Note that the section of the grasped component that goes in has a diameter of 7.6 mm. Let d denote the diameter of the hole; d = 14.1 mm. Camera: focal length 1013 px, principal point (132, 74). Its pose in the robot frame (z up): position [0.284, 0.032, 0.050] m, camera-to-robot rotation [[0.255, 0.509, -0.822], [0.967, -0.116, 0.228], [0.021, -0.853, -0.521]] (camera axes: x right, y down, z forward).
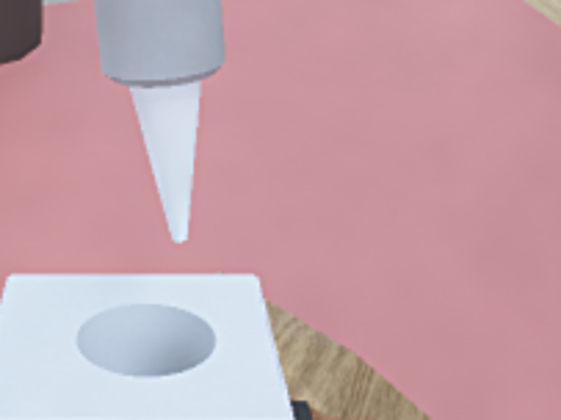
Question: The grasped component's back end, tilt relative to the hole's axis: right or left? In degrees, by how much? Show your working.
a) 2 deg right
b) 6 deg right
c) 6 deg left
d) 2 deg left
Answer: Tip at (179, 238)
20 mm back along its center line: (162, 52)
If it were straight, that would be at (182, 53)
The difference has a component of 19.8 px left
At about 10.08 px/mm, that's 19.8 / 10.08 = 2.0 mm
Its back end leans asin(2.0 / 20) = 6° that way, so its tip points right
Answer: c
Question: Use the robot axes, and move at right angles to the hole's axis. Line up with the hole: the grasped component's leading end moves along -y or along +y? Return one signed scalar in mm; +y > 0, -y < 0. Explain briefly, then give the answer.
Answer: Move right ≈ -3.3 mm, along [0.29, 0.96, 0.03]
Move to the far side ≈ -6.2 mm, along [-0.92, 0.28, -0.27]
y: -3.3 × 0.96 + -6.2 × 0.28 = -4.9 mm
Answer: -4.9
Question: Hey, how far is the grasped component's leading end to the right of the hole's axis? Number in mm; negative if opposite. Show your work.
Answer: Tip at (179, 238), hole at (146, 337)
Gap along the axis ≈ 8.1 mm
Pushed straight in, it lands at (178, 308)
Its miss has a component of 32.3 px right
Scale that way ≈ 9.66 px/mm
Offset = 32.3 / 9.66 = 3.3 mm
Answer: +3.3
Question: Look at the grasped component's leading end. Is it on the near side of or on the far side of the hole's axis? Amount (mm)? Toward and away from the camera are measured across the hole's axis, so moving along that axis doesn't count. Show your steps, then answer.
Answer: Tip at (179, 238), hole at (146, 337)
Gap along the axis ≈ 8.1 mm
Pushed straight in, it lands at (178, 308)
Its miss has a component of 30.3 px to the far side
Scale that way ≈ 4.9 px/mm
Offset = 30.3 / 4.9 = 6.2 mm
Answer: 6.2 mm to the far side
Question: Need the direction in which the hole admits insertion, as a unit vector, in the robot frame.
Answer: [0.27, -0.05, -0.96]
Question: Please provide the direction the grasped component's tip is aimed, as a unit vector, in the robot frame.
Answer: [0.31, 0.04, -0.95]
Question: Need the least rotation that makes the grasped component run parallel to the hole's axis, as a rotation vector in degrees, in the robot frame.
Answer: [-5, 3, -1]
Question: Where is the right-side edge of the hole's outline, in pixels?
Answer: (216, 339)
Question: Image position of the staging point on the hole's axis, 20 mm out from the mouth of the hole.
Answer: (146, 151)
